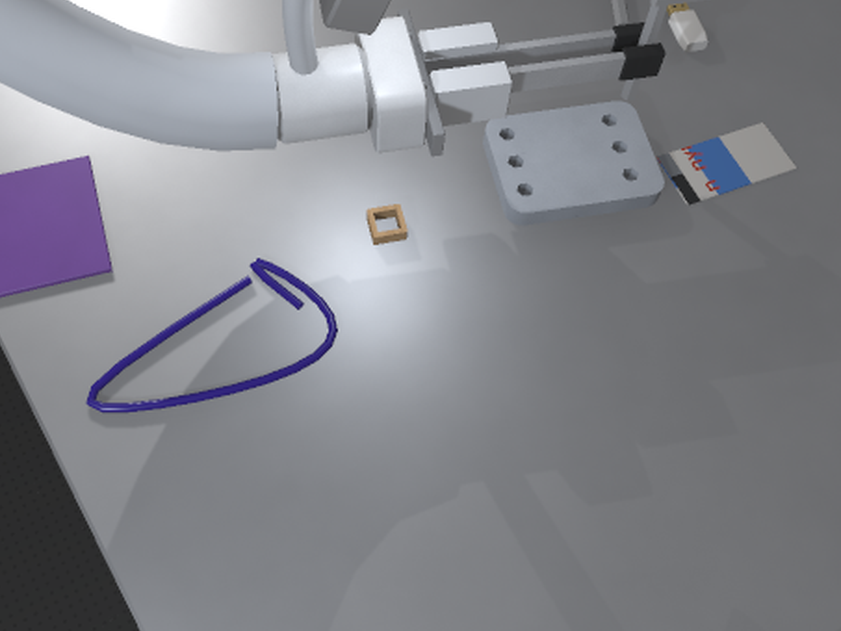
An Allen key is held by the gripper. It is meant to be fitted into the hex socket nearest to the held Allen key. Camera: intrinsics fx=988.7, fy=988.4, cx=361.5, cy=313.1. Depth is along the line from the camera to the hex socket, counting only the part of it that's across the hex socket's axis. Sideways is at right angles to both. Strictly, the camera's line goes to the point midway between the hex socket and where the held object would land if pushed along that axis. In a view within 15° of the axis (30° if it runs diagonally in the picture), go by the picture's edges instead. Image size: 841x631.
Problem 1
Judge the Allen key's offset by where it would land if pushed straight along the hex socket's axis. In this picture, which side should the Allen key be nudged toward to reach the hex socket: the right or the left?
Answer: It should be nudged toward the left.

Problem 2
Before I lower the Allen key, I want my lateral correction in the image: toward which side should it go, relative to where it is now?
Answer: The left.
